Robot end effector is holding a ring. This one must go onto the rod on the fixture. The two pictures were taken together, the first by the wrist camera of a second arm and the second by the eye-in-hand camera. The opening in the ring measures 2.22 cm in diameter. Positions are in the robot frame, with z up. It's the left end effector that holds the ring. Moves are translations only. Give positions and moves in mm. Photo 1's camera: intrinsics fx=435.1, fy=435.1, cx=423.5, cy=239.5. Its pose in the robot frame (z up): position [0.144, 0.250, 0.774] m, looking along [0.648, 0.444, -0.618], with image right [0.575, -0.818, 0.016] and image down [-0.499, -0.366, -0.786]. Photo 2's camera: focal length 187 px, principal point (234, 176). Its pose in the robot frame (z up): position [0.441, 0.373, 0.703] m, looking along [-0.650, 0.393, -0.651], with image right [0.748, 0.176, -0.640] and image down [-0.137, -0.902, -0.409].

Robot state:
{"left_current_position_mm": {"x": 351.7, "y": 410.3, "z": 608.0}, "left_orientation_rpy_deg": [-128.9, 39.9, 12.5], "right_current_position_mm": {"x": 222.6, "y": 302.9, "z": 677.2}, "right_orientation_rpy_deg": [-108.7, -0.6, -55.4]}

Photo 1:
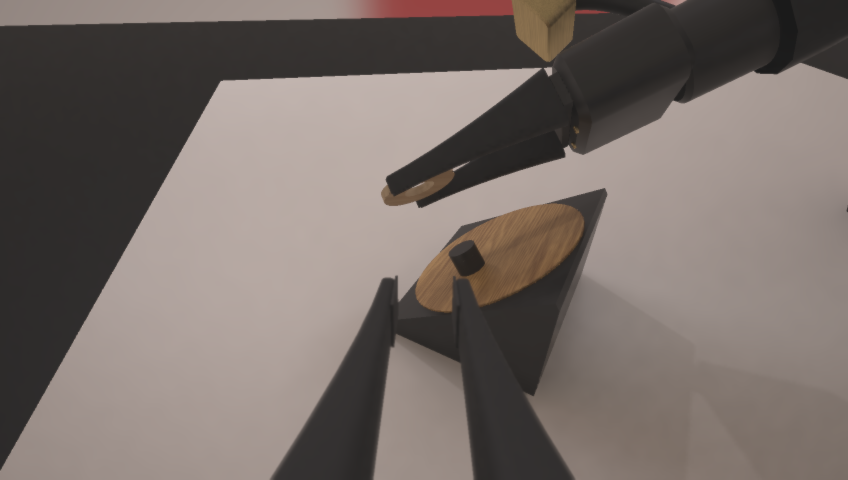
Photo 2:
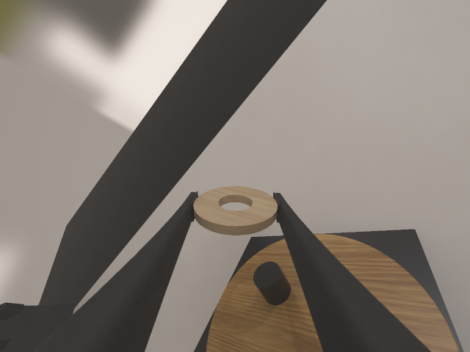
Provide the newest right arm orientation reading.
[-108.7, -0.6, -55.4]

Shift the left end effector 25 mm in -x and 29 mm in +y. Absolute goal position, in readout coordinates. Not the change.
{"x": 326.7, "y": 439.3, "z": 608.0}
